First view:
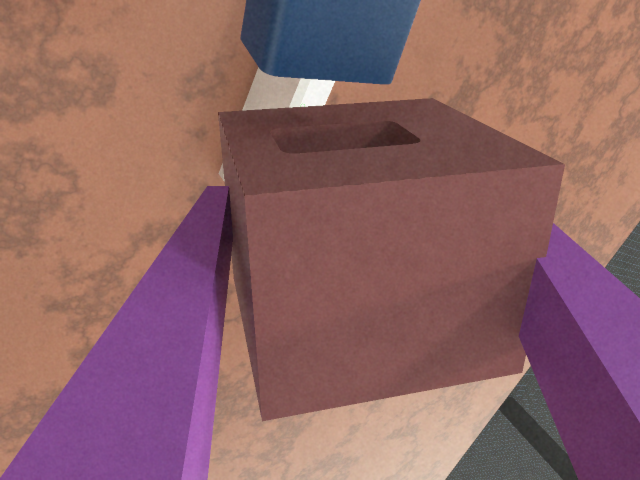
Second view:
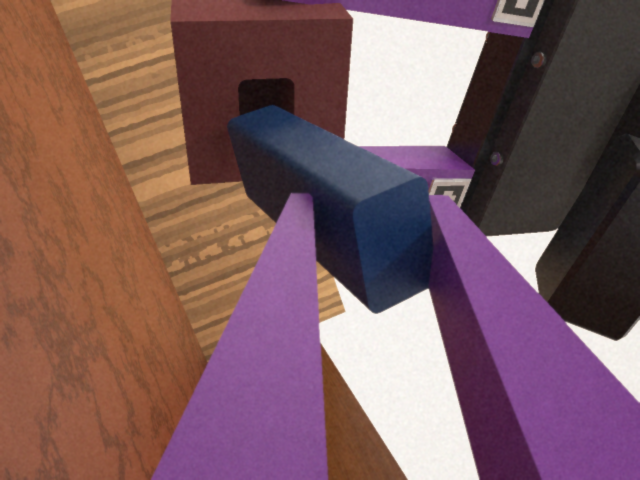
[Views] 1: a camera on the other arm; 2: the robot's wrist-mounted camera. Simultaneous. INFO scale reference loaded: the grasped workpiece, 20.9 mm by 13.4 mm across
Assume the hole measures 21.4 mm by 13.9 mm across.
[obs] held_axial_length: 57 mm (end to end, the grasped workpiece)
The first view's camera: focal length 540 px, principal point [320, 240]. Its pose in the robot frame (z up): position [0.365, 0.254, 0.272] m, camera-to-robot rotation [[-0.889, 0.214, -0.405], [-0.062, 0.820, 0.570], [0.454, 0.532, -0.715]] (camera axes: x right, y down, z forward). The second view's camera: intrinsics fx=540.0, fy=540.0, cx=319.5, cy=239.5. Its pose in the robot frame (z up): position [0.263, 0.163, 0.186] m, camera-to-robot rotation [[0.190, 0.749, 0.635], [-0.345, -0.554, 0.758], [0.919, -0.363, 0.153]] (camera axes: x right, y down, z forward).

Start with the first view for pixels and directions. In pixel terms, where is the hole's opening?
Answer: [343, 135]
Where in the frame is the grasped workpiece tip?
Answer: [316, 59]
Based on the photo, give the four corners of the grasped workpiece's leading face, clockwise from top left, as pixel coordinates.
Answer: [236, 34], [359, 47], [396, 85], [264, 75]
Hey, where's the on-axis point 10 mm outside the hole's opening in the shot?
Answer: [343, 68]
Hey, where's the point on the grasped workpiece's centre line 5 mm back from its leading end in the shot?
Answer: [325, 26]
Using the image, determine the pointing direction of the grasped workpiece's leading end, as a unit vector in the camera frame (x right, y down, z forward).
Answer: [-0.25, 0.75, 0.62]
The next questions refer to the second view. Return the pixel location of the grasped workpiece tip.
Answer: [262, 153]
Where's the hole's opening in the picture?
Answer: [267, 119]
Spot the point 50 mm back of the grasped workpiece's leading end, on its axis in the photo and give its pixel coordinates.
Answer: [373, 231]
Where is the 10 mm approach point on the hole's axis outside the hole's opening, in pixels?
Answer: [272, 137]
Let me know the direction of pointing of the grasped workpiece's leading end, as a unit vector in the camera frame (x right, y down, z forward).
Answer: [-0.45, -0.39, 0.80]
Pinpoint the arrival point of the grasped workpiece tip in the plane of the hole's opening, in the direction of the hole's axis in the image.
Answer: [257, 132]
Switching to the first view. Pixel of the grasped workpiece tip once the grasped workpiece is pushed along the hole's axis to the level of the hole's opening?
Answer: [317, 132]
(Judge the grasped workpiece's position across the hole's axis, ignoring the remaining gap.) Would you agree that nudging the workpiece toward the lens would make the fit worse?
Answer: No
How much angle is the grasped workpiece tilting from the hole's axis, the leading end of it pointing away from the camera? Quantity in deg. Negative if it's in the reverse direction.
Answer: 12
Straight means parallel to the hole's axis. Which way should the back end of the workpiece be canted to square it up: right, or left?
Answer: It should be canted left.
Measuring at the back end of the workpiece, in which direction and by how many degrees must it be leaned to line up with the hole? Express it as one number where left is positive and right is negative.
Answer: +15°
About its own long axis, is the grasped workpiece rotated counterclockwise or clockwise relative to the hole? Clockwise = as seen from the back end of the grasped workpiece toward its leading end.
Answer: Counterclockwise
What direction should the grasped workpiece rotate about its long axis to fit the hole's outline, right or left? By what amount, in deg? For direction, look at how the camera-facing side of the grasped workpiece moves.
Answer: Left, 10 deg
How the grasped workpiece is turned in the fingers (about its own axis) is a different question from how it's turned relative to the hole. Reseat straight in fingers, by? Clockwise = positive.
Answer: +14°
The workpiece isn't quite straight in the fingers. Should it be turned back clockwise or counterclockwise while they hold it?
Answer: It should be turned back clockwise, 14 degrees.
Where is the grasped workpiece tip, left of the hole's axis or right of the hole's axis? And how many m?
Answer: Left, 0.004 m
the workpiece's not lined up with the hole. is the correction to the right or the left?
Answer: to the right
